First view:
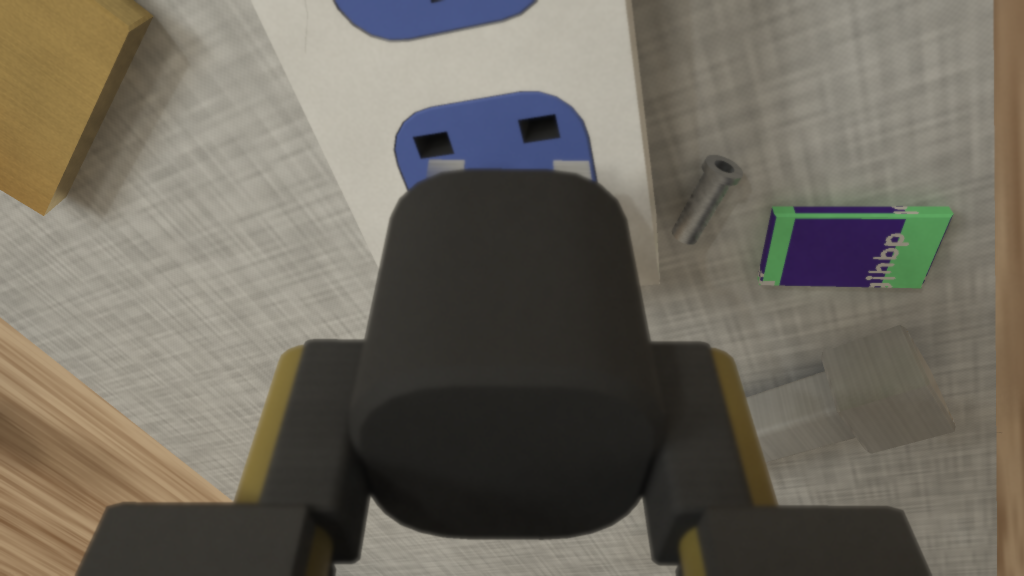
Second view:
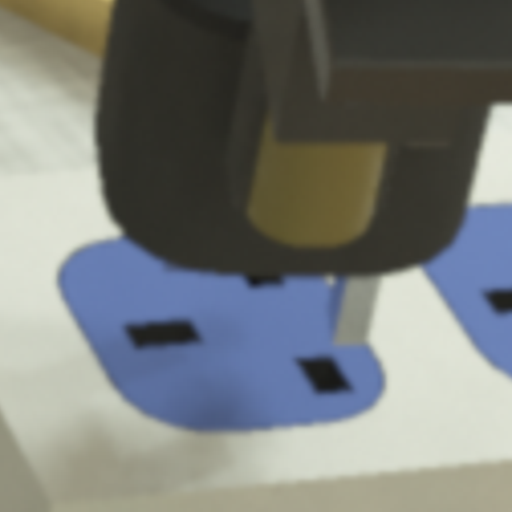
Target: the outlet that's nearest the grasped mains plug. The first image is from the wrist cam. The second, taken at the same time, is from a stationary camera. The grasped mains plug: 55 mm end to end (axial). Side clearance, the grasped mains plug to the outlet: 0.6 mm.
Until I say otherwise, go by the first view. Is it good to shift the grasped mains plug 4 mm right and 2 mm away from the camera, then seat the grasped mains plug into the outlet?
No. That move goes the wrong way. Swing the grasped mains plug's back end 8 degrees left and 2 degrees towards the camera, pivoting on its tip. Twist it 15 degrees counterclockwise, as seen from its back end. Shift the grasped mains plug 4 mm left and 2 mm away from the camera. Then guide it straight in.
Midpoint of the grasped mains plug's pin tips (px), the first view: (508, 209)
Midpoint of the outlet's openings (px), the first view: (497, 178)
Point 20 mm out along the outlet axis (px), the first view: (480, 236)
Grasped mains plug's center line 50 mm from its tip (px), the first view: (507, 441)
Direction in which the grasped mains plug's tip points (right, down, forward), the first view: [0.00, -0.72, 0.70]
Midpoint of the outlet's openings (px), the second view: (219, 328)
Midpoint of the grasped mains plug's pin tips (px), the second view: (256, 265)
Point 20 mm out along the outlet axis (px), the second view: (250, 198)
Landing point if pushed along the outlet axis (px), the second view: (236, 349)
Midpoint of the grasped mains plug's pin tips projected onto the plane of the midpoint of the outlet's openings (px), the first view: (517, 173)
